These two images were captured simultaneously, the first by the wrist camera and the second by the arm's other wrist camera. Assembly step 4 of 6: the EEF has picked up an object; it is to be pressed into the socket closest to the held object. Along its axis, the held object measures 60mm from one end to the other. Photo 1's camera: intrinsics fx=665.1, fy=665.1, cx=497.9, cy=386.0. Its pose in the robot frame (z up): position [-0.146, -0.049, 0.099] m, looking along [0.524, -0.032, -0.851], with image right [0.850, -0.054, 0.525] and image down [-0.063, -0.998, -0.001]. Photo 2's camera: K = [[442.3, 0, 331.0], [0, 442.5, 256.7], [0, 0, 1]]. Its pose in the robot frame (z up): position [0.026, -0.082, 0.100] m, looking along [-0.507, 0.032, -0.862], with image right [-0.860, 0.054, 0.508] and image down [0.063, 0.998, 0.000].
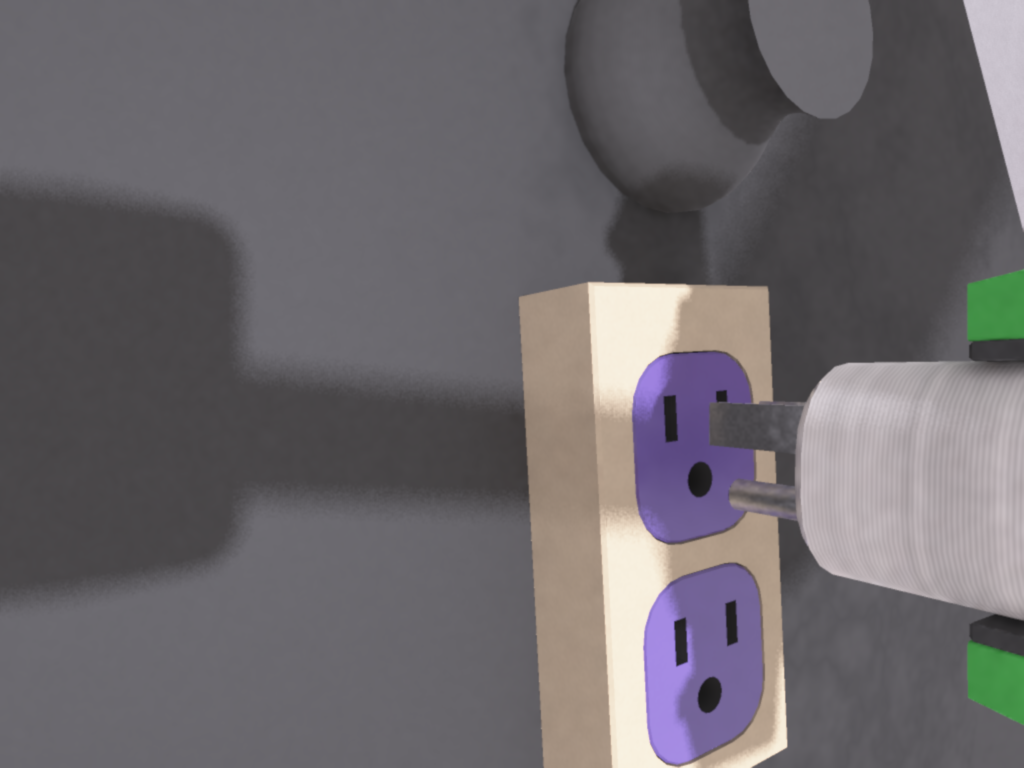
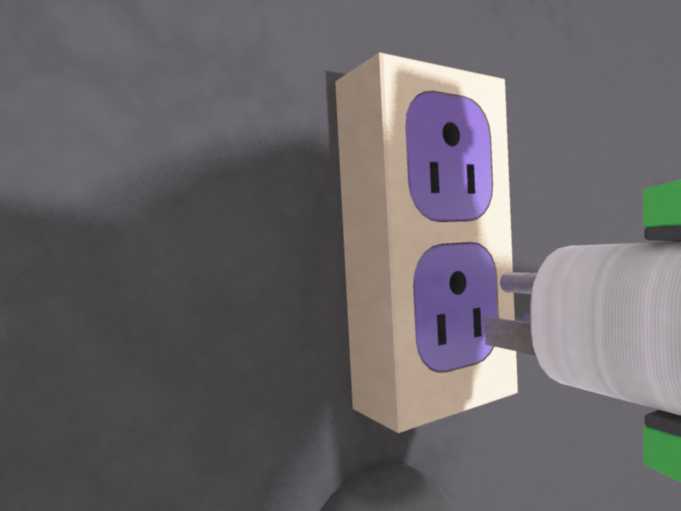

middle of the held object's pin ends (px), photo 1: (735, 455)
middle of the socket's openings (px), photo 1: (698, 445)
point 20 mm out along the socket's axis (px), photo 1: (806, 455)
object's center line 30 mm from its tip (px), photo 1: (960, 480)
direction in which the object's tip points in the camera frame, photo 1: [-0.59, -0.01, 0.81]
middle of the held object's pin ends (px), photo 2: (505, 306)
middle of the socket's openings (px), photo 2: (459, 305)
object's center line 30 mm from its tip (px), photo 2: (640, 321)
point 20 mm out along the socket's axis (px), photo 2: (529, 314)
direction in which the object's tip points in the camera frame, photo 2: [-0.44, 0.01, 0.90]
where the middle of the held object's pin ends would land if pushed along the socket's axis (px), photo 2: (470, 302)
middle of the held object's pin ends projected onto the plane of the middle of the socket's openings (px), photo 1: (682, 449)
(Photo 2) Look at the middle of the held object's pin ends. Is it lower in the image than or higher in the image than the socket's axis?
higher
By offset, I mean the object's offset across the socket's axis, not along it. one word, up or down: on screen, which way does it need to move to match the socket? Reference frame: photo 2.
down
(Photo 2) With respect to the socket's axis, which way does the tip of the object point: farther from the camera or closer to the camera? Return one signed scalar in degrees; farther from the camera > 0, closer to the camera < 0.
+4.4
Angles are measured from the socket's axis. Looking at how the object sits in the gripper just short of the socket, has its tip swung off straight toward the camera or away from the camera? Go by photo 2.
Its tip has swung 4.4° away from the camera.
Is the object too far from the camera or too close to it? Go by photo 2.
Too far from the camera, by 4 mm.
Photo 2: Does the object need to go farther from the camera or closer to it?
Closer to the camera, by 4 mm.
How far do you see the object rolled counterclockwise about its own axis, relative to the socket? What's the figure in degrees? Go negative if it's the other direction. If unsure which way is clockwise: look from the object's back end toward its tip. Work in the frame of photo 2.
-3.6
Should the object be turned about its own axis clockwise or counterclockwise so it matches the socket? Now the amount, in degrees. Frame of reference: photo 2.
counterclockwise, 3.6°
